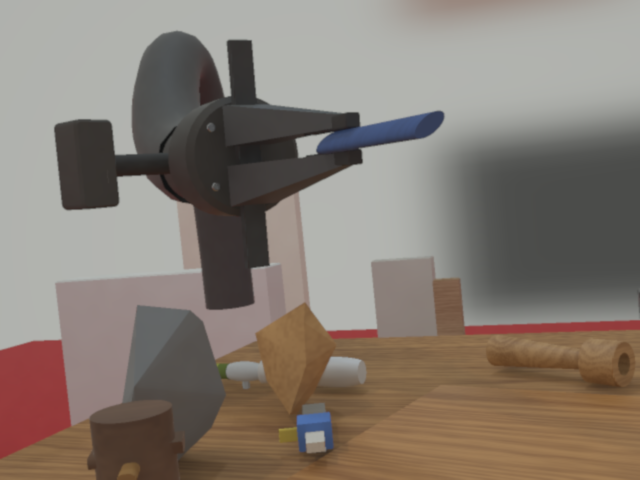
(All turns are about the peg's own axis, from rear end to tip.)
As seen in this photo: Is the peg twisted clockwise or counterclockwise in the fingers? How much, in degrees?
29° counterclockwise

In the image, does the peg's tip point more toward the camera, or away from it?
toward
